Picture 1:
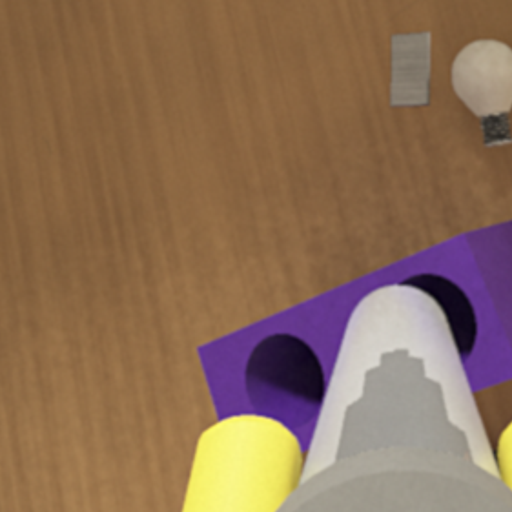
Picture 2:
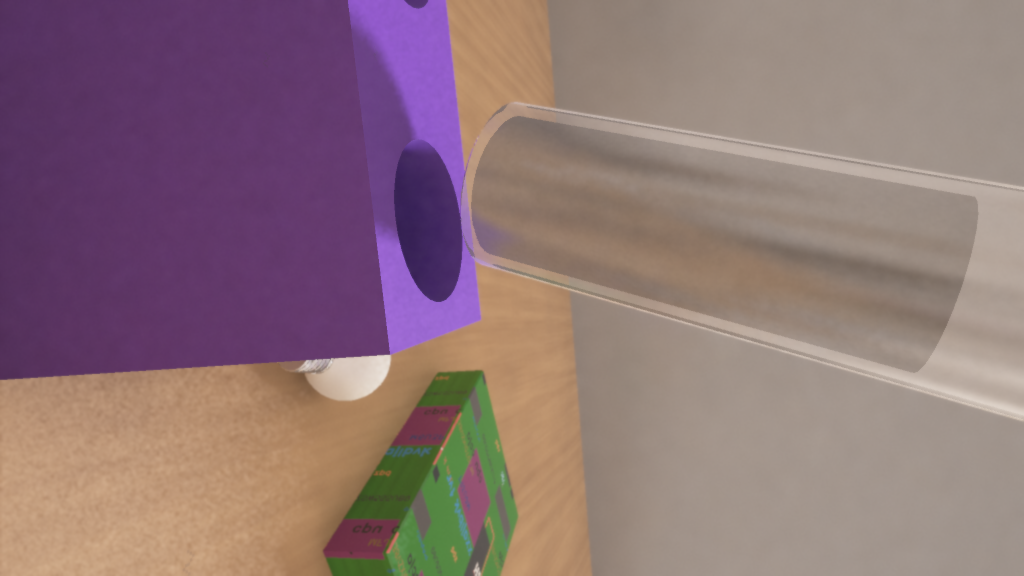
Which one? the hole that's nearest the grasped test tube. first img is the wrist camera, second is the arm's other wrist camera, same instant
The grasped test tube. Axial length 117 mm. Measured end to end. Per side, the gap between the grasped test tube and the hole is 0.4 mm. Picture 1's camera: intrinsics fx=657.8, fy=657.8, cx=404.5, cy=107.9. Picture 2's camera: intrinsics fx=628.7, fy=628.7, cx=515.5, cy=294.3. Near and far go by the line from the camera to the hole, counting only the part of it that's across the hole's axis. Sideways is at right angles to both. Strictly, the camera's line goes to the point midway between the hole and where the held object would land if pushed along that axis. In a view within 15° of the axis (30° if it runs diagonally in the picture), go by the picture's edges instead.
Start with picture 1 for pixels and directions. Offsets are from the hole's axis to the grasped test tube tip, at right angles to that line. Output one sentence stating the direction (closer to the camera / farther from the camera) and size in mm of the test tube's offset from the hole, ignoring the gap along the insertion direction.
The test tube is 4.5 mm farther from the camera.
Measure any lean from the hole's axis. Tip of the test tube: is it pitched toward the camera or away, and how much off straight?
Away, 18°
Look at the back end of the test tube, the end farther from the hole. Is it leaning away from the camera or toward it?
Toward it
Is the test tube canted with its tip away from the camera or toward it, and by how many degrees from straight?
Tip away from the camera, 18°
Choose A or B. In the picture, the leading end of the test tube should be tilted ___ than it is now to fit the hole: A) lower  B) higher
A
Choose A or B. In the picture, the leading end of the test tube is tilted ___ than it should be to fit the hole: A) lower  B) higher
B
